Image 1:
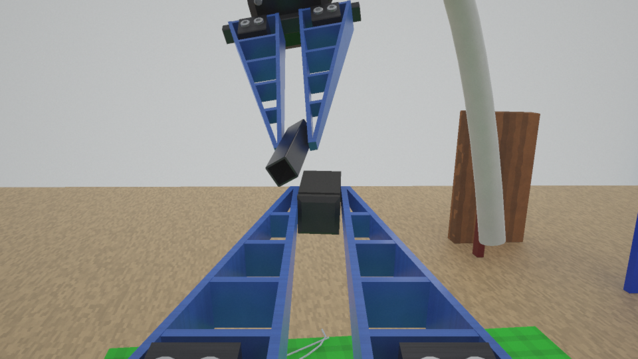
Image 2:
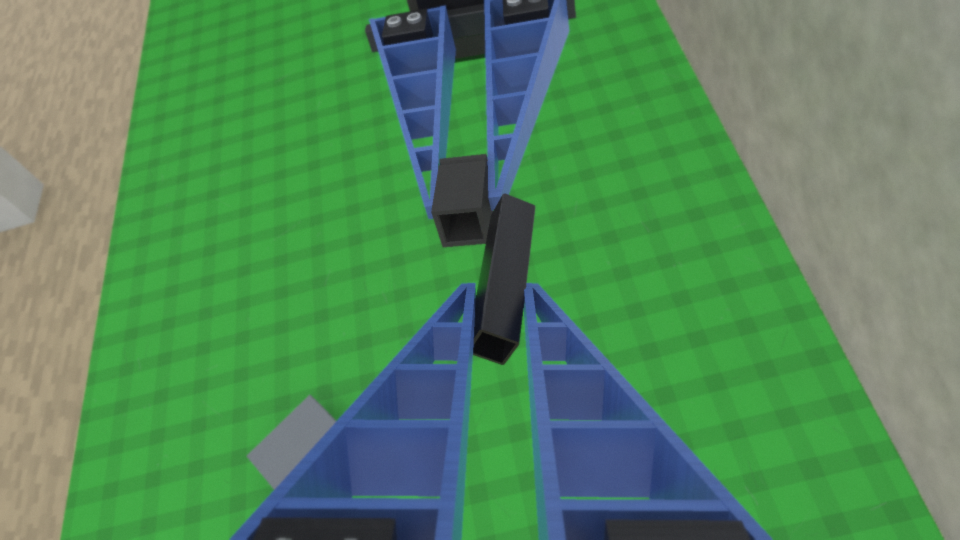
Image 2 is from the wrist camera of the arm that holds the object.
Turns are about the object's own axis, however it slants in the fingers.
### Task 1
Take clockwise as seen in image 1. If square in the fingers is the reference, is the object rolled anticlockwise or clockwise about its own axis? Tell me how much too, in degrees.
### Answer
22.7 deg anticlockwise

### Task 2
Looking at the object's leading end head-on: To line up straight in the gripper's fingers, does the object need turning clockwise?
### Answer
yes

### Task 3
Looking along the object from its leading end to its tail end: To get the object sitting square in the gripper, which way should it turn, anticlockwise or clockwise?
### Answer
clockwise

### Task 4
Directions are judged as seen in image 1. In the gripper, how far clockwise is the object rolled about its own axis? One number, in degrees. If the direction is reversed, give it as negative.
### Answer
-22.7
